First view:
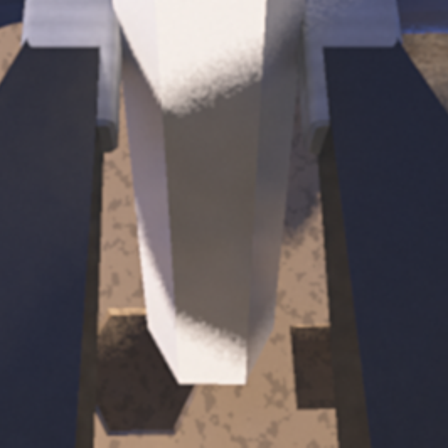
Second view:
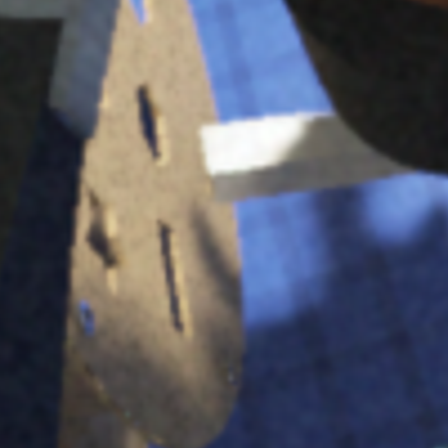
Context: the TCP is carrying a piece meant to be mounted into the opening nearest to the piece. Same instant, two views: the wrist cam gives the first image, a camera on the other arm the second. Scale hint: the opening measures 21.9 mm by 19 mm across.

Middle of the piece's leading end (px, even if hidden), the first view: (210, 329)
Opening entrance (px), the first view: (140, 369)
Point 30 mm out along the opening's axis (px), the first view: (132, 348)
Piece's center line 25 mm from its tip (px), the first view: (210, 254)
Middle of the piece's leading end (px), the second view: (206, 166)
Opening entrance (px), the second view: (152, 124)
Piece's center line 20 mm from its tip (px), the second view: (284, 155)
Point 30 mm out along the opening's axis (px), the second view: (264, 97)
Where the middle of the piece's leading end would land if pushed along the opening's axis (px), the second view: (165, 175)
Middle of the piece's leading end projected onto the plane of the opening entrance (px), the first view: (209, 338)
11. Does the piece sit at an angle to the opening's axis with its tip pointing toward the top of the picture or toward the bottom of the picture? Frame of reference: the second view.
Up
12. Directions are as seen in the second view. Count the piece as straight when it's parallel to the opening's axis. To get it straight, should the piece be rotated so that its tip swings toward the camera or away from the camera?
Away from the camera
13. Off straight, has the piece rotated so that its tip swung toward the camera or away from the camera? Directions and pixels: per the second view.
Toward the camera
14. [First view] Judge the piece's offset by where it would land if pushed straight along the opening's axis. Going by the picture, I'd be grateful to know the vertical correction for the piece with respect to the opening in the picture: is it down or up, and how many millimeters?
Down, 5 mm
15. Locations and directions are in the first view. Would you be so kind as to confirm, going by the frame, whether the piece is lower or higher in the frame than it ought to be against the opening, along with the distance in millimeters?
Higher, 5 mm
